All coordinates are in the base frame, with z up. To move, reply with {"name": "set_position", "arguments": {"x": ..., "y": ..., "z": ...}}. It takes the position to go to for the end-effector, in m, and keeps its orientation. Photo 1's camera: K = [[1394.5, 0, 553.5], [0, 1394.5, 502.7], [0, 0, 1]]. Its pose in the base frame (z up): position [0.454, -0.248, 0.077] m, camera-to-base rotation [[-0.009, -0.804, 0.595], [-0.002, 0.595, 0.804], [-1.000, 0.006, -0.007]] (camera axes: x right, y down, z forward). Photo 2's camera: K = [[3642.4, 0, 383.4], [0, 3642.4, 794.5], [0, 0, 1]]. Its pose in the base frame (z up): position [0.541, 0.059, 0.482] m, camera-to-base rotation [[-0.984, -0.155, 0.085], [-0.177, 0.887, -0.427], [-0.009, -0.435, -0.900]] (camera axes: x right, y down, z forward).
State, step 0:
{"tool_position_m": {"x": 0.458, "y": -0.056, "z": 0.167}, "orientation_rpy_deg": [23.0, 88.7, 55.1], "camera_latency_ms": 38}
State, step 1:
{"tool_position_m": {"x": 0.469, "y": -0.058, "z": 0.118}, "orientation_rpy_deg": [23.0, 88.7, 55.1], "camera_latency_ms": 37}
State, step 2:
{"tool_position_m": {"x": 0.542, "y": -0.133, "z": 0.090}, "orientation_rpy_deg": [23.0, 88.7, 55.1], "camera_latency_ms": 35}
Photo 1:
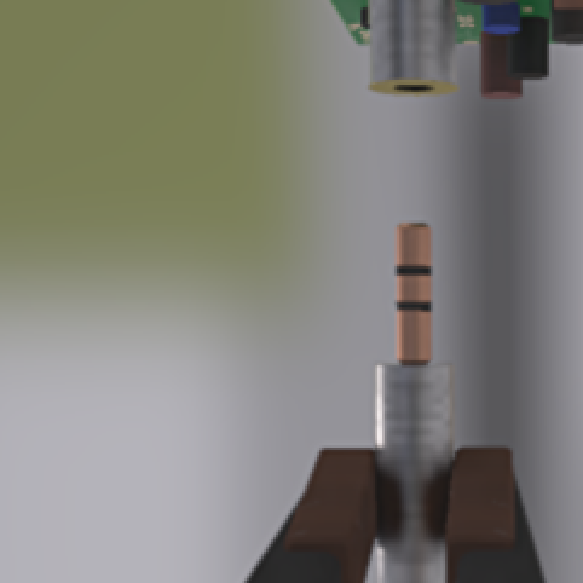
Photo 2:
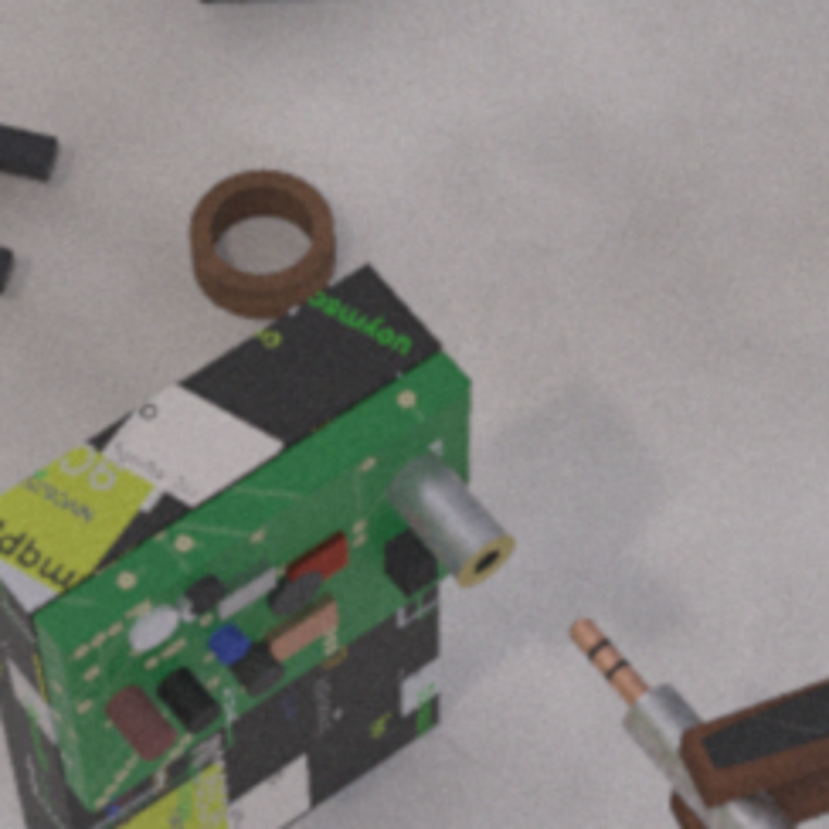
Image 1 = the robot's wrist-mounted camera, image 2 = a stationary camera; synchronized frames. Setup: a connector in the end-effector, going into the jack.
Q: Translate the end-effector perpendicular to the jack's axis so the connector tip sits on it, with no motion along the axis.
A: {"name": "set_position", "arguments": {"x": 0.544, "y": -0.130, "z": 0.090}}

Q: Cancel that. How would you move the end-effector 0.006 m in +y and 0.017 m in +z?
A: {"name": "set_position", "arguments": {"x": 0.542, "y": -0.127, "z": 0.107}}
